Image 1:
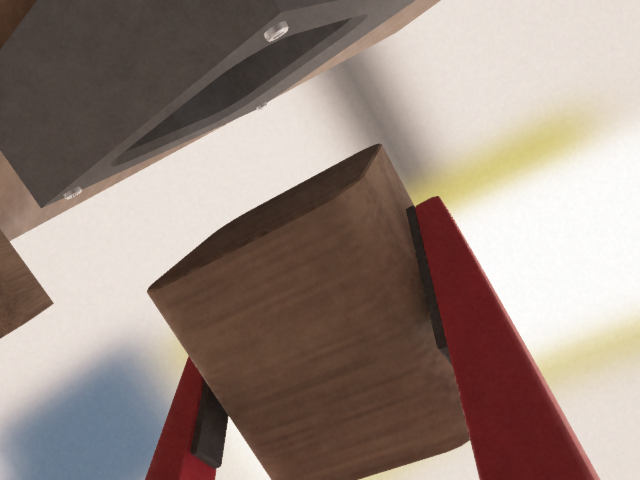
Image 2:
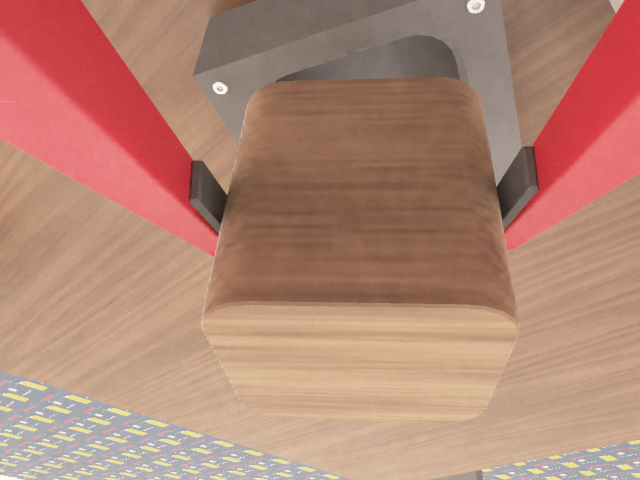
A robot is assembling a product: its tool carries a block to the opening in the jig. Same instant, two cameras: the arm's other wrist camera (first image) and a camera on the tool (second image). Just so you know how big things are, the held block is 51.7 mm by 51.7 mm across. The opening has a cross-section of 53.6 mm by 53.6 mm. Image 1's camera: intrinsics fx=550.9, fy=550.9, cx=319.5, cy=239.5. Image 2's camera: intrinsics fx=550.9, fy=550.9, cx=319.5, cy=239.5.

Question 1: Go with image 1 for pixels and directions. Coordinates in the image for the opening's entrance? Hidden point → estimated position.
[242, 90]
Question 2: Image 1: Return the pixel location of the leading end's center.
[272, 209]
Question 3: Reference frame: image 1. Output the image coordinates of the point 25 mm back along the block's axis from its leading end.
[327, 301]
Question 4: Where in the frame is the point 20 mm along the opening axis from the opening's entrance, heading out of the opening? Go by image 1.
[286, 162]
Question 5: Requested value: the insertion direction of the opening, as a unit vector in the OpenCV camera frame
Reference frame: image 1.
[-0.51, -0.84, -0.17]
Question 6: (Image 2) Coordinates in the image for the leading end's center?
[363, 165]
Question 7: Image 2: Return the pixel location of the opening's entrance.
[375, 135]
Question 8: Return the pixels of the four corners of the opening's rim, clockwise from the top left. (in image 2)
[252, 90], [448, 28], [482, 174], [323, 210]
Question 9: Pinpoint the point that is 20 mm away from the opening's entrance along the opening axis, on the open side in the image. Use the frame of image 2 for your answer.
[376, 184]
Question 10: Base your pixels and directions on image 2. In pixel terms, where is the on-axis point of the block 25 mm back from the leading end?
[361, 248]
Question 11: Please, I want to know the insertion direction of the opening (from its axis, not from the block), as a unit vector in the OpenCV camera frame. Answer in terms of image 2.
[0.04, -0.80, 0.60]
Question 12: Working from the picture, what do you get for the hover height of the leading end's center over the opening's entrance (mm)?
27
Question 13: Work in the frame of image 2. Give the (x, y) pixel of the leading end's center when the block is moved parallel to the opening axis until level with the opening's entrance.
[362, 95]
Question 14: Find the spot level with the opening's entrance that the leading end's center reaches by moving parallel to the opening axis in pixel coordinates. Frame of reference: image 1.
[207, 102]
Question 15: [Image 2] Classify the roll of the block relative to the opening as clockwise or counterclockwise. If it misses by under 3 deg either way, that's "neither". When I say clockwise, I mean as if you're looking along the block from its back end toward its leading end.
Clockwise
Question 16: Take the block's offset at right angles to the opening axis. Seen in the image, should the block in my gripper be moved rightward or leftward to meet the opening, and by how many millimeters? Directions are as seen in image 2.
Rightward, 3 mm
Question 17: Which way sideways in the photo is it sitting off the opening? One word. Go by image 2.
left
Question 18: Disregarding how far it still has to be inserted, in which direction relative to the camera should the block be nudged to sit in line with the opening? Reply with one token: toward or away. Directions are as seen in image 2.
away
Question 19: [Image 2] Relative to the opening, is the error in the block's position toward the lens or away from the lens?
Toward the lens
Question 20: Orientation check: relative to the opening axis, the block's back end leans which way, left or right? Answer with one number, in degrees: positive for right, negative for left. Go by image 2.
-1
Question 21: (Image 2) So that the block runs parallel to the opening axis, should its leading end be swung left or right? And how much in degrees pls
1 deg left
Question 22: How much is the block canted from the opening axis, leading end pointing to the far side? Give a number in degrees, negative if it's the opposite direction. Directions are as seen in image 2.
-1
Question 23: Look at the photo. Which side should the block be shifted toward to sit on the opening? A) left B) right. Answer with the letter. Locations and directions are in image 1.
B
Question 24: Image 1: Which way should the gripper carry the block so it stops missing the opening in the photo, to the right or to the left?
It should carry it to the right.
